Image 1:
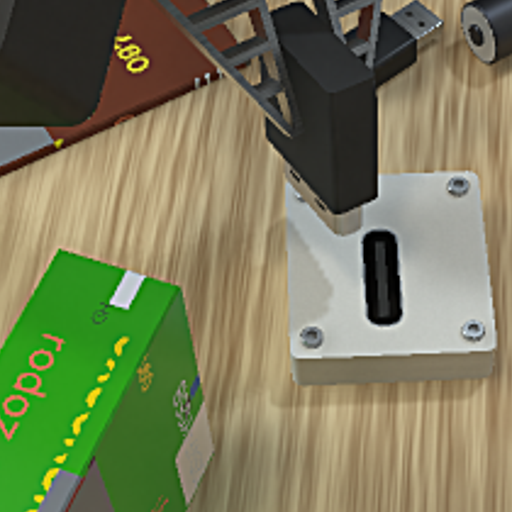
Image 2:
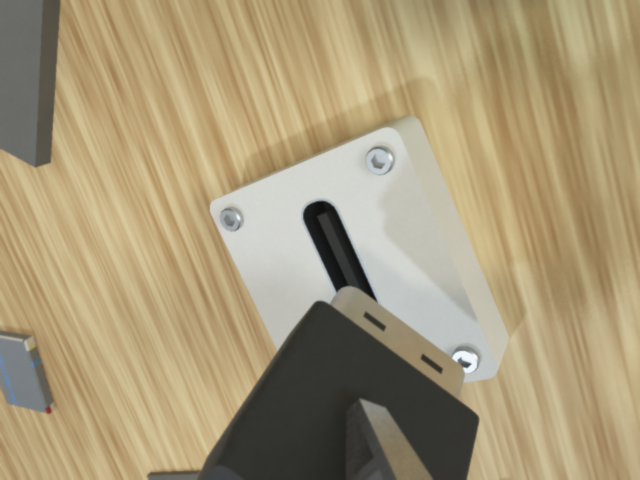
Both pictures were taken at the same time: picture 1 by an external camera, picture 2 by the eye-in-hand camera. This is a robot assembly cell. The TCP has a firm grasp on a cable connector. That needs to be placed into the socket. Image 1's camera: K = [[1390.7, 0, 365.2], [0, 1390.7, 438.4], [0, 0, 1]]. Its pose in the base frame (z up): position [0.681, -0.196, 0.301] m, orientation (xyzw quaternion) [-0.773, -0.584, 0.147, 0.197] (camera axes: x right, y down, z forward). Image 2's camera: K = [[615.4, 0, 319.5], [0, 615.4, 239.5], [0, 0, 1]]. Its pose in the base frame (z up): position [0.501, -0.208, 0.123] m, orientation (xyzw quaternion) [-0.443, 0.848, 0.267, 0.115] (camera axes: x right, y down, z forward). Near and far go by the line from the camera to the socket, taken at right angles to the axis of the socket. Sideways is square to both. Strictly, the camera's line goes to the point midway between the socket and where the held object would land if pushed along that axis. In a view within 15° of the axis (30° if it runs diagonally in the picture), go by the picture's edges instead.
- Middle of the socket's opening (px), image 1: x=382, y=276
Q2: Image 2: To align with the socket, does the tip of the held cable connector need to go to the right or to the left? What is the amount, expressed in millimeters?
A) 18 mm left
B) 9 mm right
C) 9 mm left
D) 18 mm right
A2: A
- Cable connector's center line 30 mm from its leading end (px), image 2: x=345, y=461
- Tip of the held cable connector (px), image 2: x=398, y=337
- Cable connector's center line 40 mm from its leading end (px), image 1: x=316, y=67
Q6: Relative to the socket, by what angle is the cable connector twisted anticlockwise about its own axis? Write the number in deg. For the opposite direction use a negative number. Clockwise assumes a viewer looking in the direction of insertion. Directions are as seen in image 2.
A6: +29
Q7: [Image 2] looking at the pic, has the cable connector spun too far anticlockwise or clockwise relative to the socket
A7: anticlockwise
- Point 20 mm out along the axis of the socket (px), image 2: x=298, y=303
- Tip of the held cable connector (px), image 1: x=322, y=199
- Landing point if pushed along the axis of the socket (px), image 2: x=422, y=301
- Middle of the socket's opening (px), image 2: x=341, y=263
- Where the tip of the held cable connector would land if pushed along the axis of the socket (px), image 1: x=324, y=237
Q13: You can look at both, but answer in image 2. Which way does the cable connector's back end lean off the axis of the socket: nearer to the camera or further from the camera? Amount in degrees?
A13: Further, 4 degrees
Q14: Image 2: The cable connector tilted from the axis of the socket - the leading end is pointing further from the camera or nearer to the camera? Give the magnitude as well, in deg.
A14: Nearer, 4 degrees
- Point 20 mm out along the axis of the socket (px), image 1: x=383, y=228
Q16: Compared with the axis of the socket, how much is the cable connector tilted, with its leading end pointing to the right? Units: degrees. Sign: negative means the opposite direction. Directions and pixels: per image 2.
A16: -8
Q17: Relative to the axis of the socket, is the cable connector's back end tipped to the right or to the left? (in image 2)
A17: Right
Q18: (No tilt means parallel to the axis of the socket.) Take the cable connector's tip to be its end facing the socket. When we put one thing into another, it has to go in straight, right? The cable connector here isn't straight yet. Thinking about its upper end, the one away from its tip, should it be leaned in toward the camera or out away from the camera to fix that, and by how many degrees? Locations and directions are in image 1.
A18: In toward the camera, 8 degrees.
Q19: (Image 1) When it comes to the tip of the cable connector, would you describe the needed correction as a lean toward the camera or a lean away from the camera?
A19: Away
